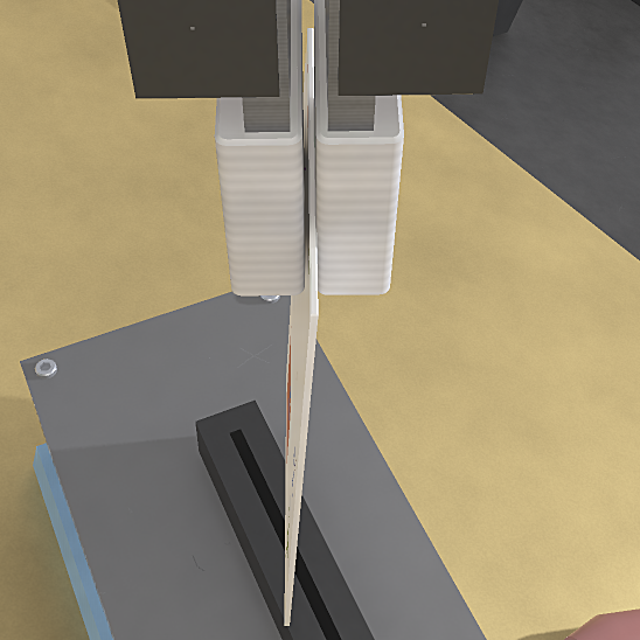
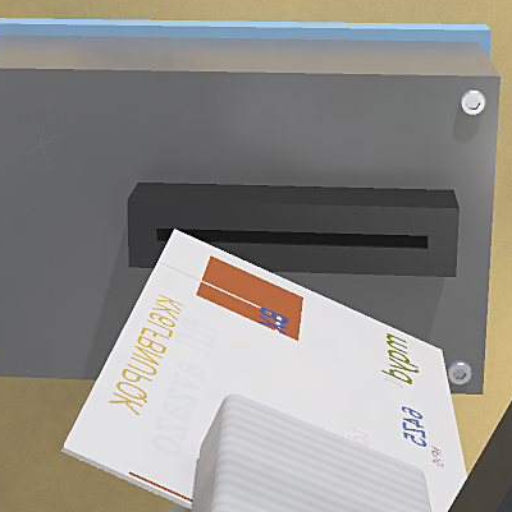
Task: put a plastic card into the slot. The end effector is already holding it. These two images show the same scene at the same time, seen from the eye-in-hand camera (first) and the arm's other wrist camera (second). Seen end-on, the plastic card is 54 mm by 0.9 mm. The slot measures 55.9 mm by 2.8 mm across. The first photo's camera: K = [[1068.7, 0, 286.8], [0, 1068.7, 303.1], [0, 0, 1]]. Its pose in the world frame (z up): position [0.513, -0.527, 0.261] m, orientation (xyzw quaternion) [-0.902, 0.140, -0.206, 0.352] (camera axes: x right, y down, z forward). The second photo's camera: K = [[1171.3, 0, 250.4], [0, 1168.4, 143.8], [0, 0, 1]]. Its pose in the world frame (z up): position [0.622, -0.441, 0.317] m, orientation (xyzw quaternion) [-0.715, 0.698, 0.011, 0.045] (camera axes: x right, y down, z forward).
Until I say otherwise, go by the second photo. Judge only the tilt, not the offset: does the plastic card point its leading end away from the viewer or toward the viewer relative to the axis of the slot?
Away
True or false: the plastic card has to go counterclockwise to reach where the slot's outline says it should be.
True.
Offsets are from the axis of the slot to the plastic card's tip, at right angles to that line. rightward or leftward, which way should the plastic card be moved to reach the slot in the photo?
leftward
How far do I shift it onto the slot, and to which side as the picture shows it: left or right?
4 mm to the left
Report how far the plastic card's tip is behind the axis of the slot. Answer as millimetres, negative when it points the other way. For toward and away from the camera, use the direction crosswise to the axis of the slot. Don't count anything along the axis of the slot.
1
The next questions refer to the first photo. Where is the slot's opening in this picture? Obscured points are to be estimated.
(283, 533)
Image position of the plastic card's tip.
(287, 490)
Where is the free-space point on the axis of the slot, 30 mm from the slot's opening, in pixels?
(283, 460)
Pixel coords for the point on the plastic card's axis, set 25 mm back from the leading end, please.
(293, 417)
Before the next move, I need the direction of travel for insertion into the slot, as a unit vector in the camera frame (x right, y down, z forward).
[0.00, 0.63, 0.78]
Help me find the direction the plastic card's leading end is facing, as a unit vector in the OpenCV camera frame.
[-0.04, 0.64, 0.77]
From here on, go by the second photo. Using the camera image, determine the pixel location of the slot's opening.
(291, 238)
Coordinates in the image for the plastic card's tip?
(307, 291)
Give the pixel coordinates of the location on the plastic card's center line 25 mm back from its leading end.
(302, 342)
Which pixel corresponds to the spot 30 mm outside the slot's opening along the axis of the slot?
(282, 292)
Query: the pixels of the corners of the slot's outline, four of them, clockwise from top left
(156, 228), (428, 235), (427, 248), (156, 241)
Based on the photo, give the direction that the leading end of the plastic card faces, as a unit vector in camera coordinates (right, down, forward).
[0.08, -0.21, 0.97]
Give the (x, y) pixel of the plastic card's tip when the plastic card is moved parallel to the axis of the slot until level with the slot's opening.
(311, 243)
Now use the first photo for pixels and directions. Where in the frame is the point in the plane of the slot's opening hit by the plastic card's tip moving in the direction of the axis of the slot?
(287, 552)
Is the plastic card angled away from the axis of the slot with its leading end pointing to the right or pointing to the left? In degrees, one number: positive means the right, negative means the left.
-2
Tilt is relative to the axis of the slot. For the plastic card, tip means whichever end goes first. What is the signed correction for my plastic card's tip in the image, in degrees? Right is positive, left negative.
2°
